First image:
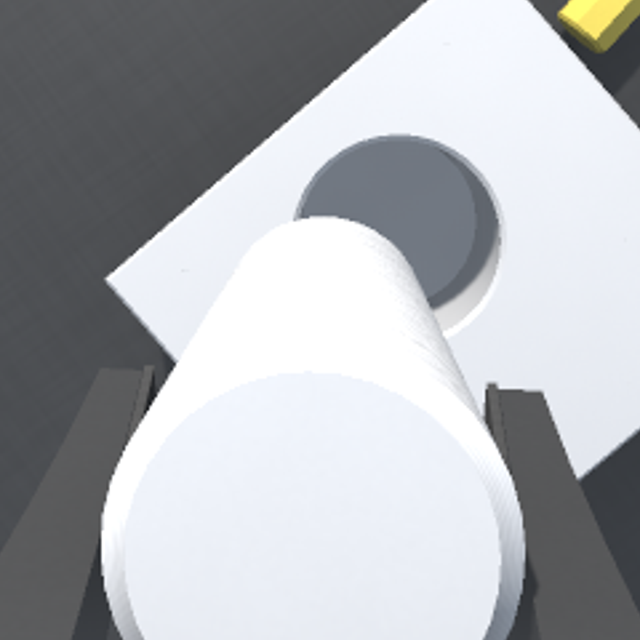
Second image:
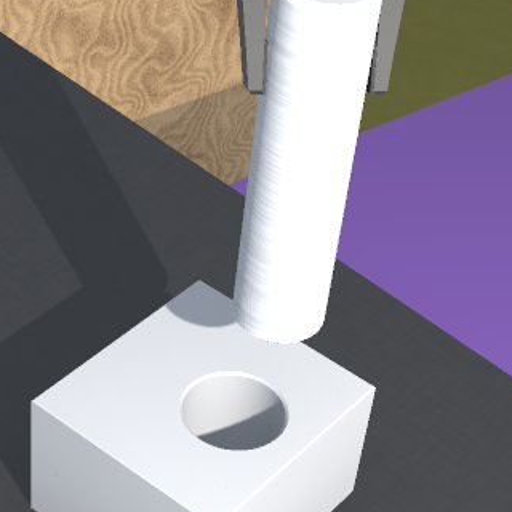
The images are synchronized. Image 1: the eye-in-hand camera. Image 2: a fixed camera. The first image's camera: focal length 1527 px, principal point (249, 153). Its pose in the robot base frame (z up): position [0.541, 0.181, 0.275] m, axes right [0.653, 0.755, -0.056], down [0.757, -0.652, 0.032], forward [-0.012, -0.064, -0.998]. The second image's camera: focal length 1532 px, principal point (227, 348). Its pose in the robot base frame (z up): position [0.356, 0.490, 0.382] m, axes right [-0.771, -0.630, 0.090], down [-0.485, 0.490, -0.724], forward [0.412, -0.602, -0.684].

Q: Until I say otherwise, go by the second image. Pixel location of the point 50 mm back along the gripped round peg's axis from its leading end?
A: (295, 200)
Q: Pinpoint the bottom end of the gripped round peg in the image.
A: (277, 315)
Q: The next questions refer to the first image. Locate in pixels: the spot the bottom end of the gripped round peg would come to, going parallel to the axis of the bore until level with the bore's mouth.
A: (325, 288)
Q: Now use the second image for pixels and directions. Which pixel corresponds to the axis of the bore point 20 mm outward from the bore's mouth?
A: (239, 369)
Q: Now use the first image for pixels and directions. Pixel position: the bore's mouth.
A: (398, 241)
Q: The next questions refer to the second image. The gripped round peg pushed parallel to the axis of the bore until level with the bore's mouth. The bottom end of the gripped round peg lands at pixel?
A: (266, 390)
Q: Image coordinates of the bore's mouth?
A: (234, 409)
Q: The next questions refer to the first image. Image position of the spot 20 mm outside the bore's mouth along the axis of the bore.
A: (403, 252)
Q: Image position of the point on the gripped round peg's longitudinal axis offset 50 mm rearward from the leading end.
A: (320, 370)
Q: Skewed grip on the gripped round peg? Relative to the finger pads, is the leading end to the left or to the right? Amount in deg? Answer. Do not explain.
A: 0.0 deg
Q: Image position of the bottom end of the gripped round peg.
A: (323, 316)
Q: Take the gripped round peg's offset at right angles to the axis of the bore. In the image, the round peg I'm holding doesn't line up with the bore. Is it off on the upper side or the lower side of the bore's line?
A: lower
